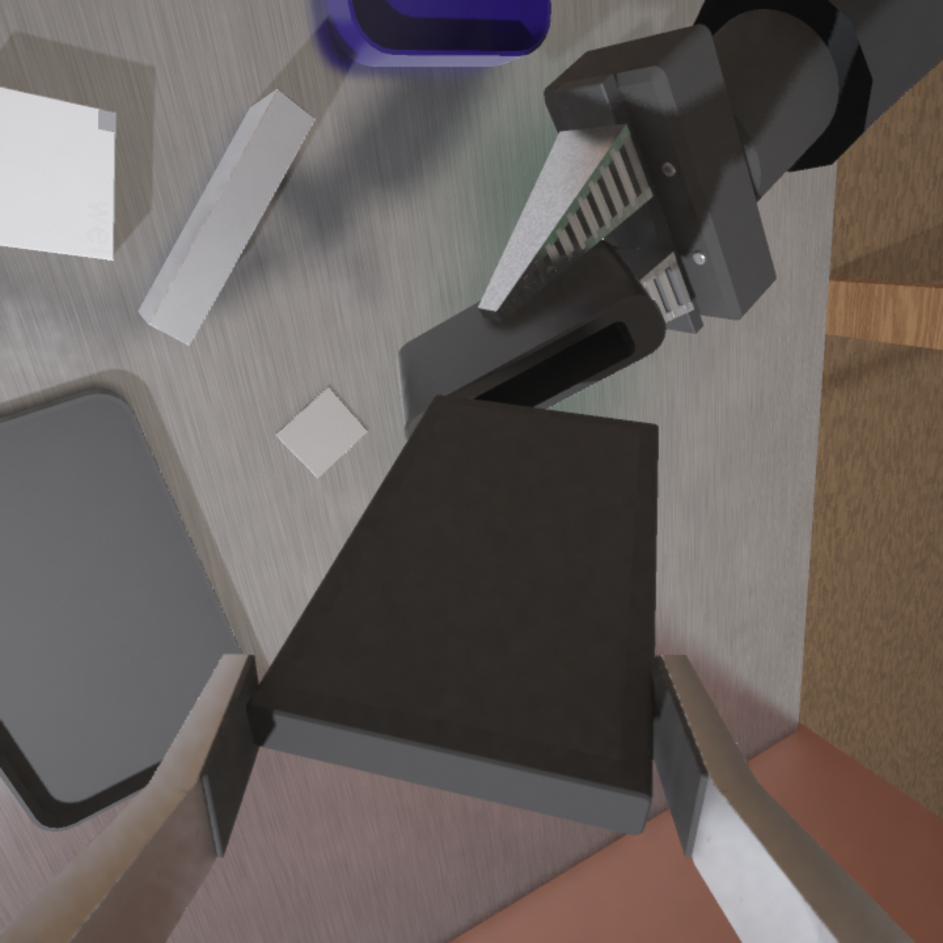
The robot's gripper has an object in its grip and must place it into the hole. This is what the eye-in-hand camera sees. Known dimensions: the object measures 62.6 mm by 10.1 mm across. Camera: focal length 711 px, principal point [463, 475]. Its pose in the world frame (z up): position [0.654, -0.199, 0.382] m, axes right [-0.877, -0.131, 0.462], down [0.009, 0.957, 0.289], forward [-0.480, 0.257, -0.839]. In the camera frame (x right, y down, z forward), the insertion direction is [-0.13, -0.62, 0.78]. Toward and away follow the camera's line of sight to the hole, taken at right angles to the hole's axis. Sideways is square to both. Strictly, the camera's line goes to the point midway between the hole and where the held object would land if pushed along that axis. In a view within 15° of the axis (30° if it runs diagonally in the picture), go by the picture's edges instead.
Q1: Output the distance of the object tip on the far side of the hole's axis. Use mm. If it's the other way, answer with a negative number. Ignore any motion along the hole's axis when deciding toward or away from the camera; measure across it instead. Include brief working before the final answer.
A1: Tip at [542, 424], hole at [530, 388]
Gap along the axis ≈ 19.0 mm
Pushed straight in, it lands at [528, 388]
Its miss has a component of 0.7 px toward the camera
Scale that way ≈ 2.78 px/mm
Offset = 0.7 / 2.78 = 0.3 mm
=> -0.3
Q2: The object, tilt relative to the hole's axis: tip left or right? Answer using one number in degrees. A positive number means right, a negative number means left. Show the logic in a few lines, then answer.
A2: Tip at [542, 424]
50 mm back along its center line: [510, 529]
If it were straight, that would be at [589, 549]
The difference has a component of 66.5 px left
At about 4.49 px/mm, that's 66.5 / 4.49 = 14.8 mm
Its back end leans asin(14.8 / 50) = 17° that way, so its tip points right
=> 17
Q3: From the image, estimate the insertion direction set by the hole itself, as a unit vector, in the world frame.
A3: [-0.27, -0.37, -0.89]
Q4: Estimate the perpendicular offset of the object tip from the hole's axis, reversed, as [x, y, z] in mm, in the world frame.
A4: [-0.5, 0.0, 0.2]
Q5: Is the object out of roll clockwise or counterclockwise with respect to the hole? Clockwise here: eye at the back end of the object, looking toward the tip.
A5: Clockwise
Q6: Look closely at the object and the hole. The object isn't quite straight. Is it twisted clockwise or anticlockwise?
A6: clockwise
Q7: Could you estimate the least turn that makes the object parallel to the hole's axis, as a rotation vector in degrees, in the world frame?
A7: [1, -20, 8]
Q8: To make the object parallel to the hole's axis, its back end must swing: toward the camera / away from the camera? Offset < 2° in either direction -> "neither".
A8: Away
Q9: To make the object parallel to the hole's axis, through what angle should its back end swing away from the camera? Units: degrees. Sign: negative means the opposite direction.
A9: 13
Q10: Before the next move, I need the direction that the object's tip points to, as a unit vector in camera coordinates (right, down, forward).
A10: [0.23, -0.53, 0.82]
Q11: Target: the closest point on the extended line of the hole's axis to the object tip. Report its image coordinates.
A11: [544, 424]
